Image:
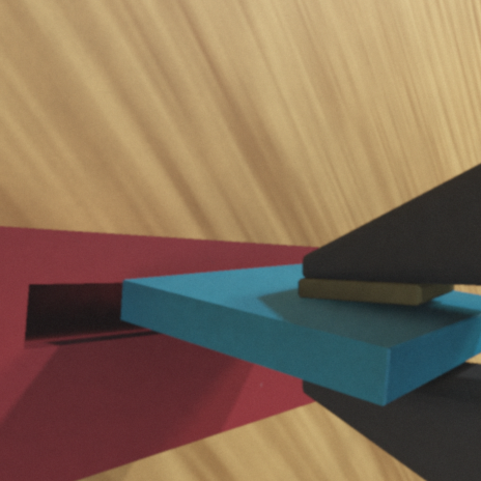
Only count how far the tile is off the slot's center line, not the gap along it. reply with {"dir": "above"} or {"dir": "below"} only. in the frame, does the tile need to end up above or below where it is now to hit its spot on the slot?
{"dir": "below"}

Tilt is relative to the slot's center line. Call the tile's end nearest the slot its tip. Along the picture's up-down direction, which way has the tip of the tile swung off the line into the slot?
Upward

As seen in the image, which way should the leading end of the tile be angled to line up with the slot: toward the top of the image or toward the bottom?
bottom

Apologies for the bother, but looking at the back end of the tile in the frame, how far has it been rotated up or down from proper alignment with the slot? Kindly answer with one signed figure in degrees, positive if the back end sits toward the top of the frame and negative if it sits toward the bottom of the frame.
-5°

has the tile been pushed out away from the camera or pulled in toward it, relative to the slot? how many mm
pushed out away from the camera, 8.3 mm

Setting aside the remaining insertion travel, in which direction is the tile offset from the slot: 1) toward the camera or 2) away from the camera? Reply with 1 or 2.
2

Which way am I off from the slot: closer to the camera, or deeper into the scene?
Deeper into the scene.

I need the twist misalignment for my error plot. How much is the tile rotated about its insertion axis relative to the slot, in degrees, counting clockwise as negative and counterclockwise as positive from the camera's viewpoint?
4°

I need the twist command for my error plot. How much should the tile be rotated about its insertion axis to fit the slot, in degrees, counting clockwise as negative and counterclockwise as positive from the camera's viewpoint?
-4°

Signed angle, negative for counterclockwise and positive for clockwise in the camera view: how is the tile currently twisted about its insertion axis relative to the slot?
-4°
